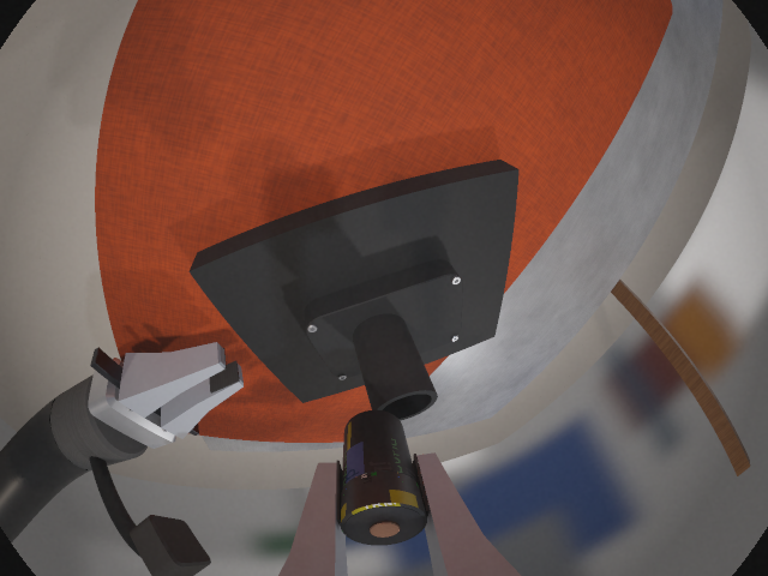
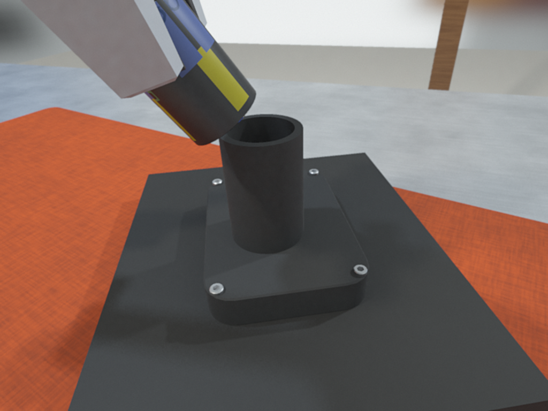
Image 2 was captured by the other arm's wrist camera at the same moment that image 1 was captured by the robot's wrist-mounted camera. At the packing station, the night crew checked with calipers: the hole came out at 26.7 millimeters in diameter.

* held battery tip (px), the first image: (374, 433)
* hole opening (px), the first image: (406, 407)
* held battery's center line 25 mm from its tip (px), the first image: (378, 473)
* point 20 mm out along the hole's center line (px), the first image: (419, 443)
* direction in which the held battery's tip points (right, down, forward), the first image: [-0.09, -0.15, 0.98]
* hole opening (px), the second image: (260, 128)
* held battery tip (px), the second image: (225, 117)
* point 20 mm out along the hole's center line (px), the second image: (256, 75)
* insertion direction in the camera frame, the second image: [0.04, 0.83, 0.55]
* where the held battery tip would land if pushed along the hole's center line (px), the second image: (229, 150)
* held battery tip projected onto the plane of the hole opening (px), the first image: (367, 410)
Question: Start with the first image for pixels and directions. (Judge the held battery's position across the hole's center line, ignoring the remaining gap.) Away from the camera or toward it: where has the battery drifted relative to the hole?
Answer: Toward it
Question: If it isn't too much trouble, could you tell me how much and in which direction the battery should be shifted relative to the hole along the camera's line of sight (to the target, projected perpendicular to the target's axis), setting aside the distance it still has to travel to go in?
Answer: 11.5 mm away from the camera
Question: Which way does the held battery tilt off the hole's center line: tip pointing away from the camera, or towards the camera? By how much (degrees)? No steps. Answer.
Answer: 34° away
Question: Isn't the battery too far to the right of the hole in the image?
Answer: No
